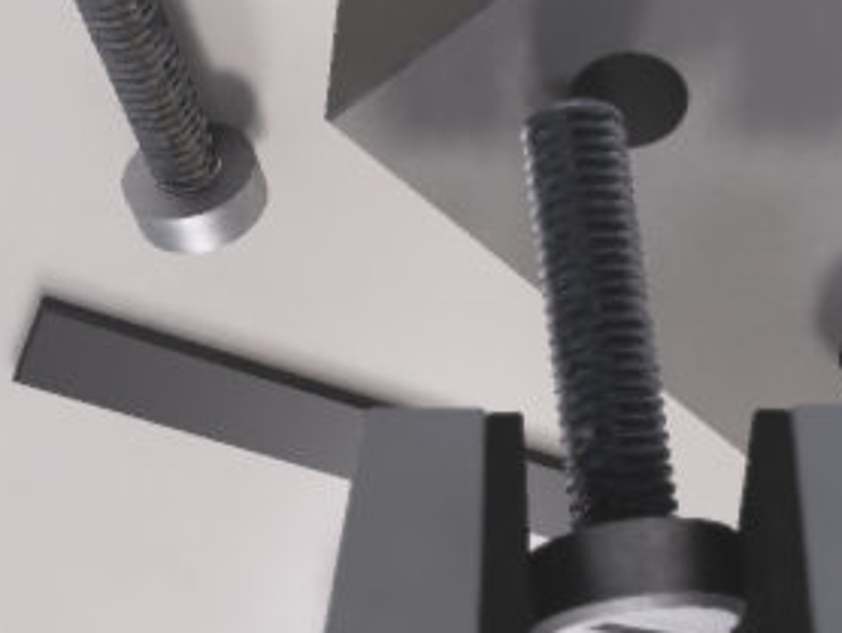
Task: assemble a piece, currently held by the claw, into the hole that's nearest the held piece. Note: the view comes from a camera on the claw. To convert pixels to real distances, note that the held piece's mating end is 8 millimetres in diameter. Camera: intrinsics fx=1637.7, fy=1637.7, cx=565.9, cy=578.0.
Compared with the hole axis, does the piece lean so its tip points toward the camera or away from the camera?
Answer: toward

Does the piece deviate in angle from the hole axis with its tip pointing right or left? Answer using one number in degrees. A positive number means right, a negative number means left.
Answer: -6

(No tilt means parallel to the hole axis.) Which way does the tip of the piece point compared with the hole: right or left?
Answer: Left
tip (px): (572, 123)
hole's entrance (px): (627, 101)
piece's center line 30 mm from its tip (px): (623, 499)
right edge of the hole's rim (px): (688, 99)
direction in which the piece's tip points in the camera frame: [-0.12, -0.96, 0.25]
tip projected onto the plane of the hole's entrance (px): (572, 101)
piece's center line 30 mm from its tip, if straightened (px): (575, 437)
